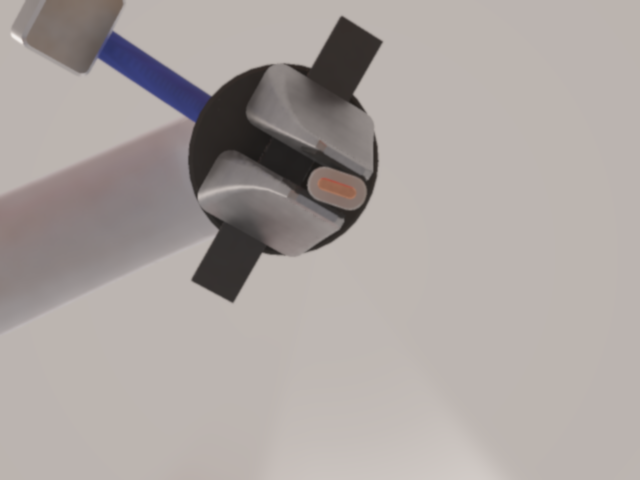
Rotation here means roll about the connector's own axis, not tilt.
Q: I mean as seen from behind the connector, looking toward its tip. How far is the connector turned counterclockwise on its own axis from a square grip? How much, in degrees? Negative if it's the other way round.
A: -11
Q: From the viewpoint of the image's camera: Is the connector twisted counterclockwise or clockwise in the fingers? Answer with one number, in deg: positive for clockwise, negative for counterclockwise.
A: -11
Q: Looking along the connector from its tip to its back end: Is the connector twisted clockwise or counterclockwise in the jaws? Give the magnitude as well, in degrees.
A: counterclockwise, 11 deg
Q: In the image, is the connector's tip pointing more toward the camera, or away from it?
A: toward
